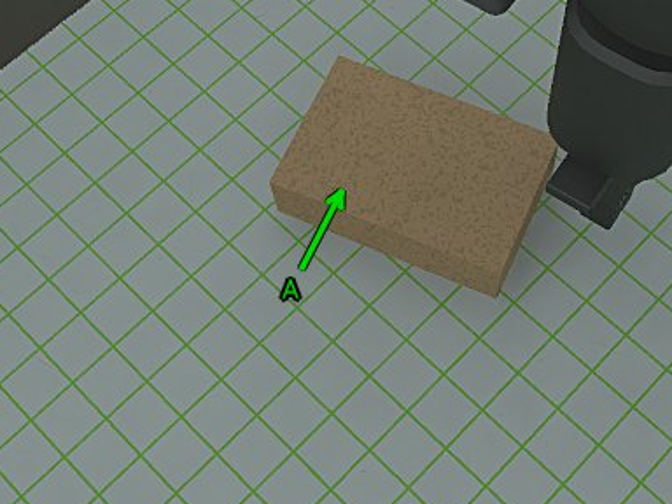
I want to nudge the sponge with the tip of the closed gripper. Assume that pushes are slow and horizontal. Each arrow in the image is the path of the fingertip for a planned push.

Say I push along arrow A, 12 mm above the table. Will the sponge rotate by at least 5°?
Yes
